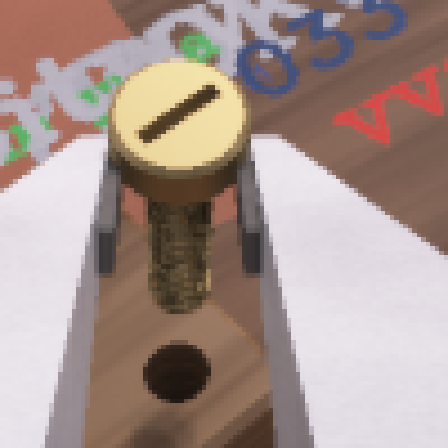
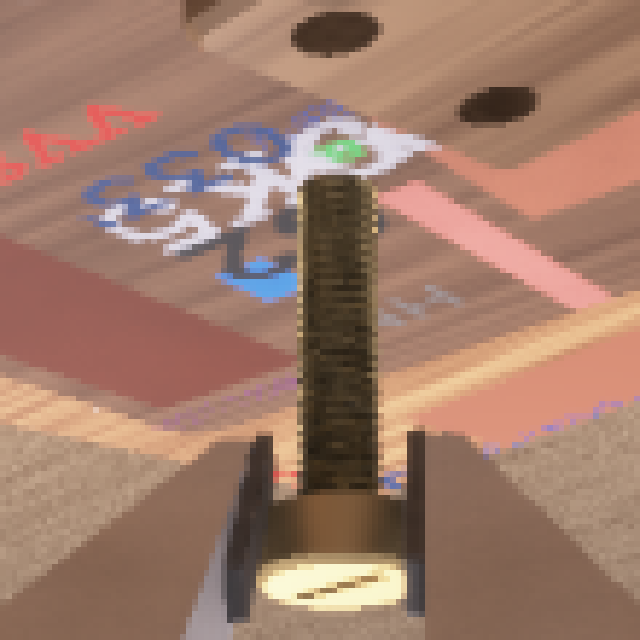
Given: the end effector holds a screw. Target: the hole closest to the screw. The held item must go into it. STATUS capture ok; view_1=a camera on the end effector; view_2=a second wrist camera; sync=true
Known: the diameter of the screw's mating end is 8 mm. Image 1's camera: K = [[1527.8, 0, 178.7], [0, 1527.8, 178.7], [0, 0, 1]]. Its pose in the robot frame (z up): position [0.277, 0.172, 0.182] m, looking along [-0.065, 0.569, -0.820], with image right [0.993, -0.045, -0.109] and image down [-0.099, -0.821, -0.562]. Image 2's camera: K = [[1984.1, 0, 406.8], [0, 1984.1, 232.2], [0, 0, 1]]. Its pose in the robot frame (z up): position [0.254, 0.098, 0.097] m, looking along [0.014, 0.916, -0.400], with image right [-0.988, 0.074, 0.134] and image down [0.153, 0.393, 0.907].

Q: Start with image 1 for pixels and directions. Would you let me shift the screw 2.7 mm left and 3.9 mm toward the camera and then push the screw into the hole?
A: No. Swing the screw's rear end 6 degrees left and 4 degrees away from the camera, pivoting on its tip. Then make that move, and guide it straight in.
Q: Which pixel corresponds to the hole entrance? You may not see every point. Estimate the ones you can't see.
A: (176, 372)
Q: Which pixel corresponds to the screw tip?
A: (179, 288)
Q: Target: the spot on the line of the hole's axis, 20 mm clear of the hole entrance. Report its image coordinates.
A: (158, 297)
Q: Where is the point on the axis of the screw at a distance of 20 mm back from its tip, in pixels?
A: (179, 207)
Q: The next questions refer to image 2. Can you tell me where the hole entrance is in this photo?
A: (335, 34)
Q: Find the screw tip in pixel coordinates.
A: (336, 189)
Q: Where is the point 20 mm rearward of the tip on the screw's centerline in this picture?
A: (338, 381)
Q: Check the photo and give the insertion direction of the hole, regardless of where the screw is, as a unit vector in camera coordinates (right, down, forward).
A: [-0.13, -0.91, 0.40]
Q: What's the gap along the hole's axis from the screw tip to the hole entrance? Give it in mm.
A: 14.6 mm
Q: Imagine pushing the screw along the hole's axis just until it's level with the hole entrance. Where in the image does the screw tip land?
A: (319, 58)
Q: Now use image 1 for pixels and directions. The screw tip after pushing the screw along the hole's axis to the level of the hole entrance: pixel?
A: (191, 342)
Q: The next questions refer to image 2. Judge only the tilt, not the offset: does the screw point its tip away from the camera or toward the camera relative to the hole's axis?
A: Away
